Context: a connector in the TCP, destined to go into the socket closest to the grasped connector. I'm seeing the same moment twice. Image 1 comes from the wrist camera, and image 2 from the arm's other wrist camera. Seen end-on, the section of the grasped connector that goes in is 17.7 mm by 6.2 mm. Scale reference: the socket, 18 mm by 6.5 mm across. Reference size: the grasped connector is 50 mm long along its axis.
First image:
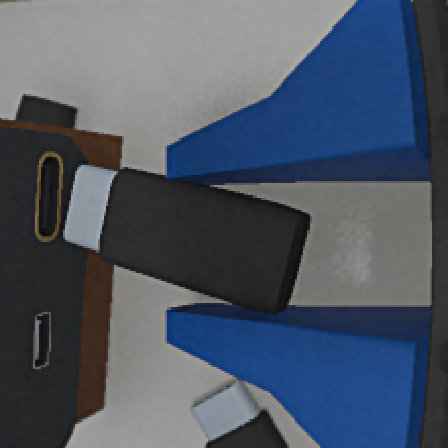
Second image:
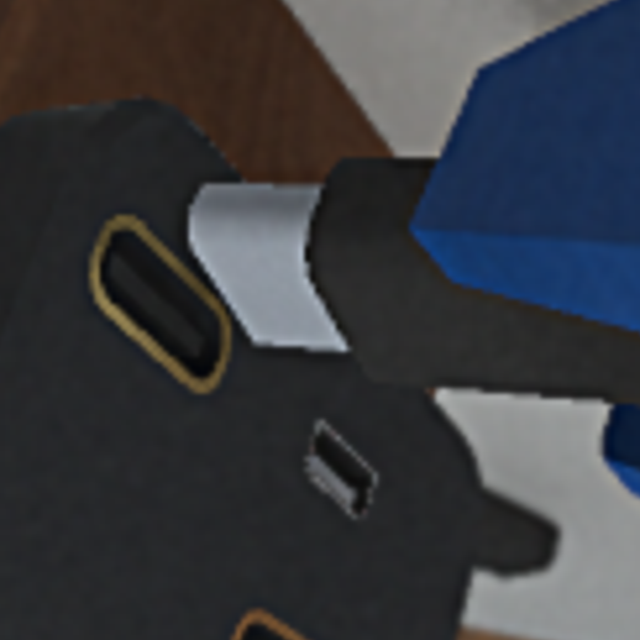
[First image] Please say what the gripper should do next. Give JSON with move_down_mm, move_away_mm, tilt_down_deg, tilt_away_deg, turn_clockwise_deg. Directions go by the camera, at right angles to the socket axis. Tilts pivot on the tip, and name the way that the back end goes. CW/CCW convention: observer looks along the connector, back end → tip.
{"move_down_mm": -0.7, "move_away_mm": -4.5, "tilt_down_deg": -7, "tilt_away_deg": 0, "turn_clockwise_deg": -4}
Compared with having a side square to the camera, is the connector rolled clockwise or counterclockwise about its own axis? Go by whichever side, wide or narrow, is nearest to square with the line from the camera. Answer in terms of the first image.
Counterclockwise
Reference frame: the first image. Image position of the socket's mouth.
[48, 197]
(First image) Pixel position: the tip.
[77, 203]
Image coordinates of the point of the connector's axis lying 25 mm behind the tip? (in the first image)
[175, 230]
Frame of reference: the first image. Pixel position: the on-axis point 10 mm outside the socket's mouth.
[84, 200]
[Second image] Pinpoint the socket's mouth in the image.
[164, 306]
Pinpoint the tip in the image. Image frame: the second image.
[233, 266]
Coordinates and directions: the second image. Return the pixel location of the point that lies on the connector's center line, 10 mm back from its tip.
[342, 272]
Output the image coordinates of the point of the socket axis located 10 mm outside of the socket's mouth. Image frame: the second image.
[264, 305]
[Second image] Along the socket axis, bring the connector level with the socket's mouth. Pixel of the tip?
[187, 267]
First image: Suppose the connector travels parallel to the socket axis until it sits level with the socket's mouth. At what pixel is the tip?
[61, 201]
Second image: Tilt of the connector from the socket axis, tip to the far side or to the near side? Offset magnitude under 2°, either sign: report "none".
Near side
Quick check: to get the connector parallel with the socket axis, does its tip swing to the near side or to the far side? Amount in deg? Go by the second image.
5.9° to the far side
